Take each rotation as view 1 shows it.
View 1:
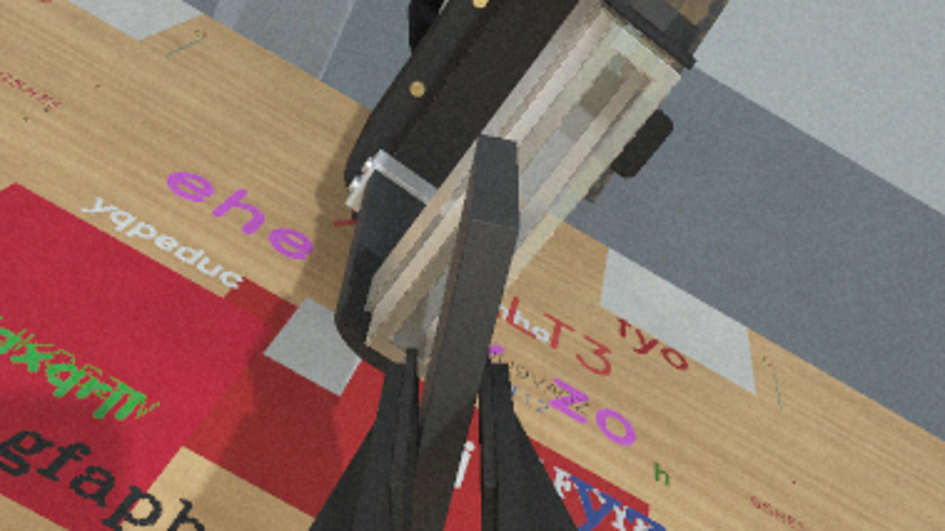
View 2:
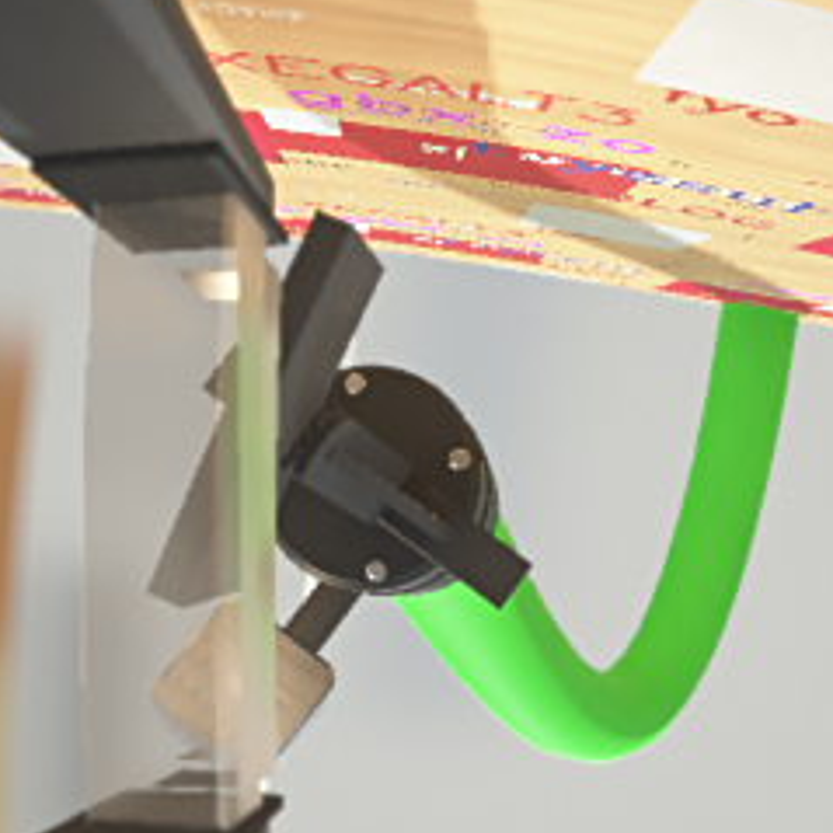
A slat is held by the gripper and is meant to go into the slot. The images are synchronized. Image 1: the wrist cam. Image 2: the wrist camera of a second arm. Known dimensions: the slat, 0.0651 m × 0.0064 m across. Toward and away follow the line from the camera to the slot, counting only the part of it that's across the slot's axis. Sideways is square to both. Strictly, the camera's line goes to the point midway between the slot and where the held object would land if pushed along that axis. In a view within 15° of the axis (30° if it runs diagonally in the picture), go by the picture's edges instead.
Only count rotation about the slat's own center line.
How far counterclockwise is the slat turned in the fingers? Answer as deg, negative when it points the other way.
-11.7

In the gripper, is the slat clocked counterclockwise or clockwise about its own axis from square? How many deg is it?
11.7° clockwise
